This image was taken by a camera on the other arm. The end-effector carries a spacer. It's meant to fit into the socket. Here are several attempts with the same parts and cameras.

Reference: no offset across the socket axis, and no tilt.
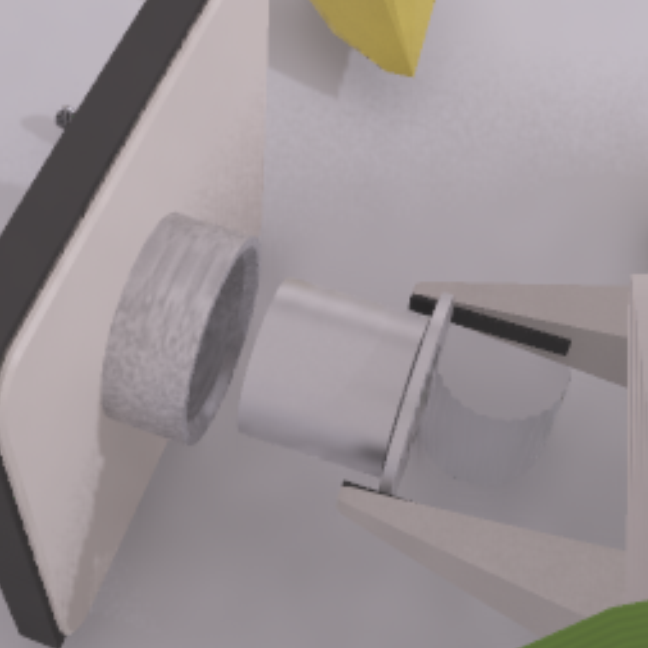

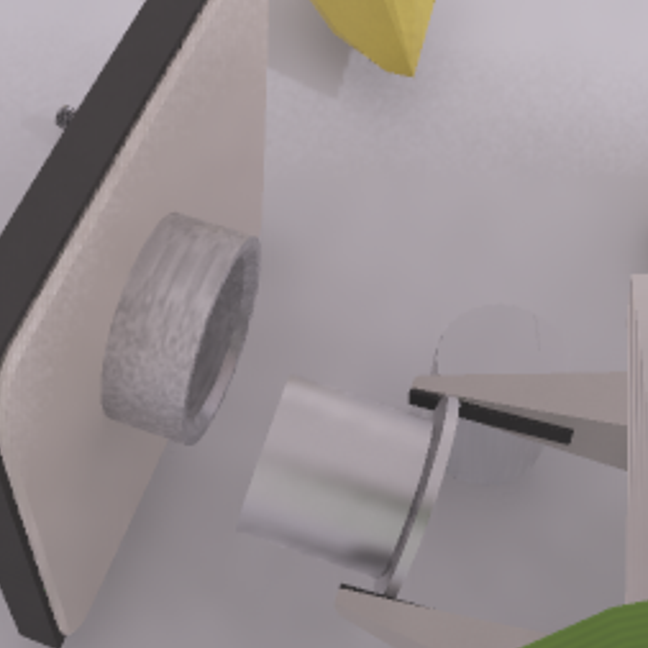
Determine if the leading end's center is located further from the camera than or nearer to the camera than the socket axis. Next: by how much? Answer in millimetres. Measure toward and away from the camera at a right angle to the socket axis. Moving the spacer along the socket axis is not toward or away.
nearer, 3 mm

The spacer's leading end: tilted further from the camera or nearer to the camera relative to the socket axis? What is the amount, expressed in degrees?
nearer, 7°

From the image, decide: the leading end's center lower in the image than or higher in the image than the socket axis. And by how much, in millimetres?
lower, 16 mm

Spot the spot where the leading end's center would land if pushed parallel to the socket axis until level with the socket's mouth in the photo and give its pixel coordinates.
(191, 427)

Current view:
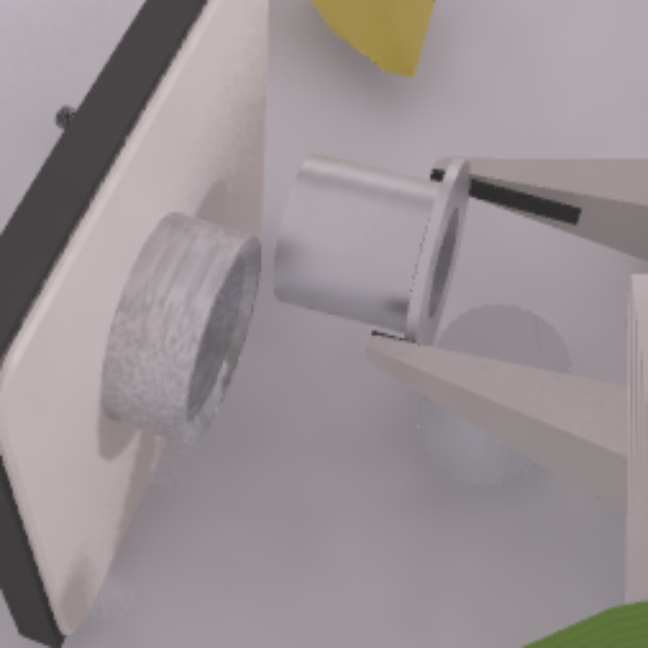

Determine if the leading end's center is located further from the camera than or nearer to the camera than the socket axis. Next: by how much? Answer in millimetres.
further, 18 mm

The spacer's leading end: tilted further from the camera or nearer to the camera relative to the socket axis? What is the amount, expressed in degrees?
further, 4°

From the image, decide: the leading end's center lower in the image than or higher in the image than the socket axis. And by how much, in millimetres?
higher, 23 mm

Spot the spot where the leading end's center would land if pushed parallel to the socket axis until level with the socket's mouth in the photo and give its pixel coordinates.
(280, 222)

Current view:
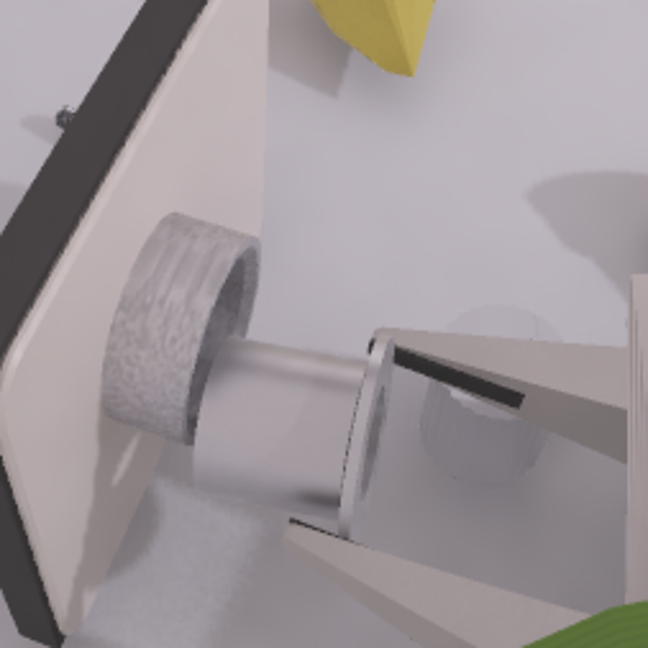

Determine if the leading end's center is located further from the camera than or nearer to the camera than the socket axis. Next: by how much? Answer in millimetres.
further, 5 mm

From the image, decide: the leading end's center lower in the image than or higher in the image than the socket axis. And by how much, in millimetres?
lower, 13 mm

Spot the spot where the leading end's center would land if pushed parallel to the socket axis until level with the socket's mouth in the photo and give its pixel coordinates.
(206, 411)

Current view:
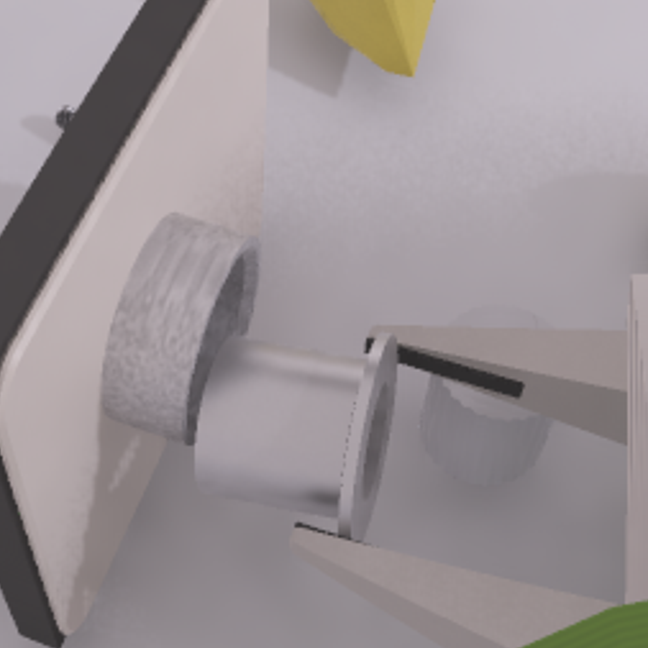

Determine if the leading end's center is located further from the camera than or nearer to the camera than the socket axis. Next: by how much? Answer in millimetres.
further, 5 mm

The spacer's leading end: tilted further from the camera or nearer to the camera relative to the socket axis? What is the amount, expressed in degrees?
further, 3°

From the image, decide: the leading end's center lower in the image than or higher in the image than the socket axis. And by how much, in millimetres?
lower, 12 mm

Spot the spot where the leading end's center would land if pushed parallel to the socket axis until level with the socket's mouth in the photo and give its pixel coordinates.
(207, 410)

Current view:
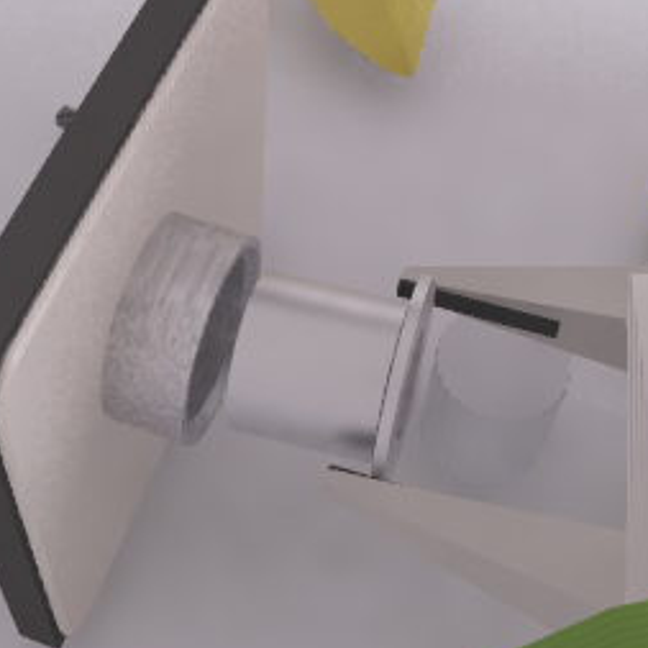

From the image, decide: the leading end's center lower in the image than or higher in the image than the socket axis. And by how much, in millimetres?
0 mm

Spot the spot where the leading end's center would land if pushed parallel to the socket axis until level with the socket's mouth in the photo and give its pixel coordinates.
(223, 341)

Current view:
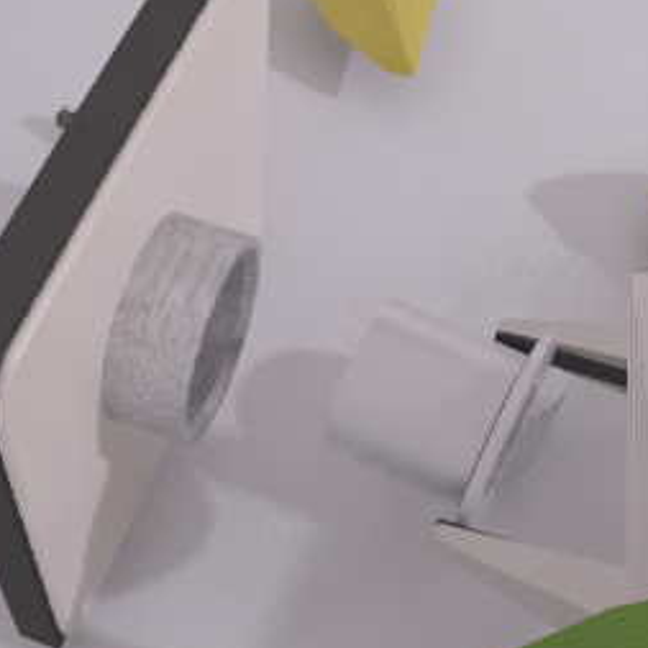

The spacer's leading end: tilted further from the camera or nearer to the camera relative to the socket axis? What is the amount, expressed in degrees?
further, 5°

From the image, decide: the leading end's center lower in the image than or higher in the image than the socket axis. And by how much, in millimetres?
higher, 2 mm

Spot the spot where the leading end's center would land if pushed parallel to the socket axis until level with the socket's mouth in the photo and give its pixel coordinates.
(228, 331)

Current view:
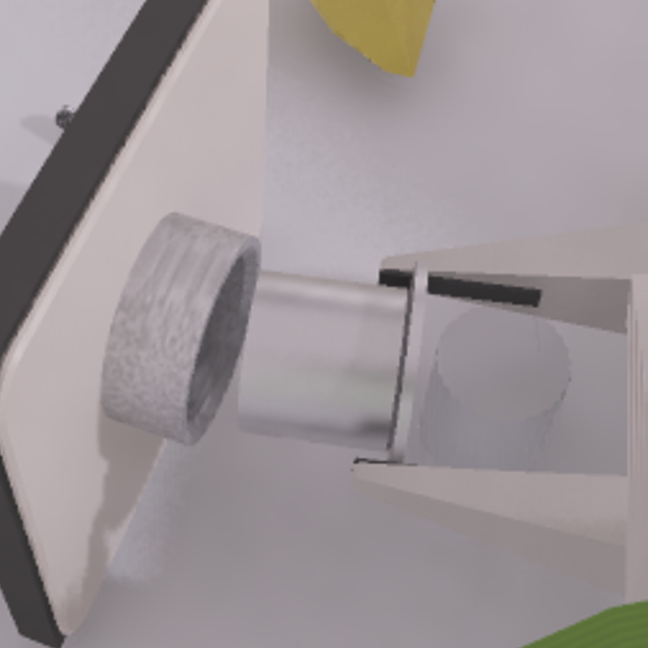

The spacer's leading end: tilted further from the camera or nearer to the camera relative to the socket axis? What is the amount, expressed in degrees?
nearer, 5°

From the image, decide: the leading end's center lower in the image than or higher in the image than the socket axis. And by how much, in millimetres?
0 mm

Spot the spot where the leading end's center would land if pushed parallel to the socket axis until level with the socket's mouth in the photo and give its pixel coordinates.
(223, 342)
